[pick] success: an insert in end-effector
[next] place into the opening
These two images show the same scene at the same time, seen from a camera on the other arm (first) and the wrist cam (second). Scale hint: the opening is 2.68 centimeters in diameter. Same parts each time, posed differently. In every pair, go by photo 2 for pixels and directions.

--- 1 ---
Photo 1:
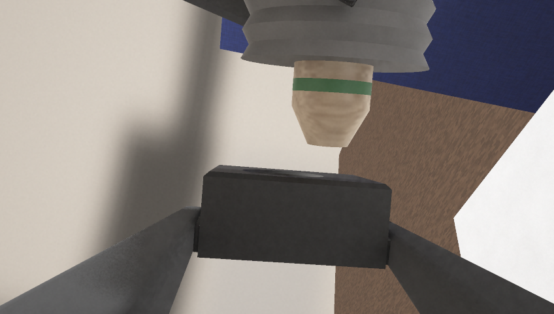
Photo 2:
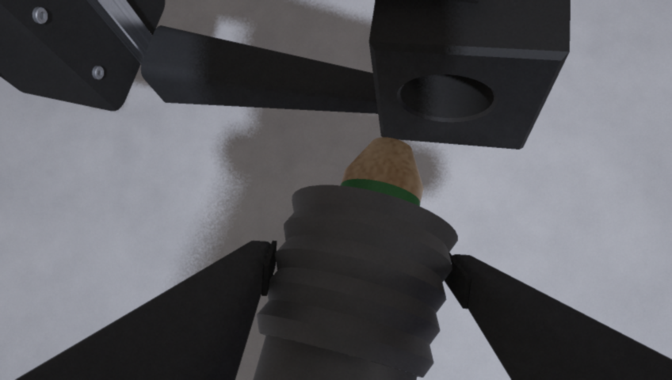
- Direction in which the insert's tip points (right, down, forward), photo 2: [0.25, -0.92, 0.30]

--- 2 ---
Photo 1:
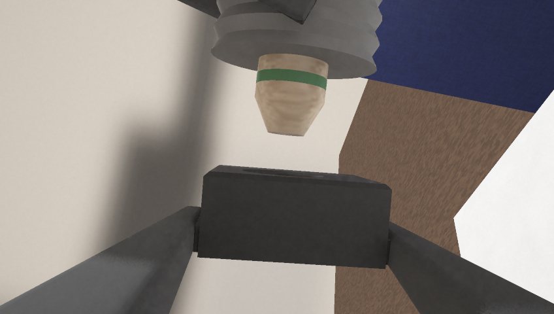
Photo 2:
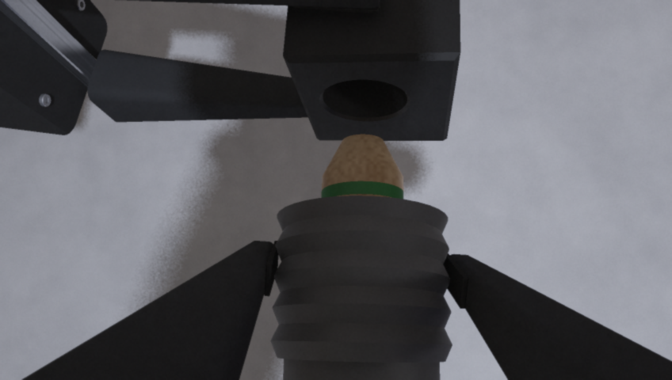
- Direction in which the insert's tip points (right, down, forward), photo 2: [0.02, -0.96, 0.27]

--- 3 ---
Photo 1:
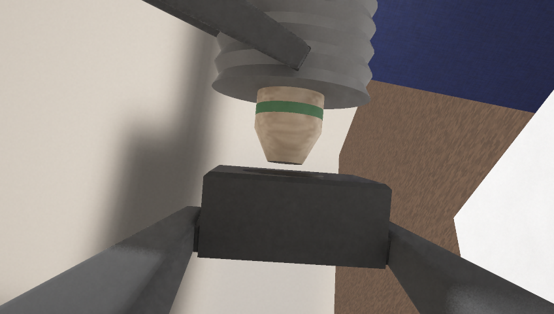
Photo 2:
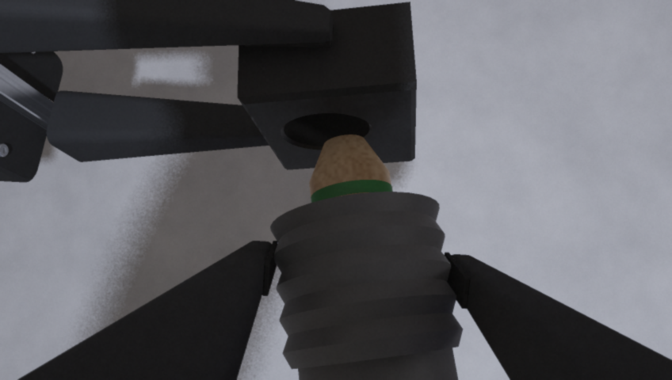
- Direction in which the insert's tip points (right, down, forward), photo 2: [-0.13, -0.95, 0.29]
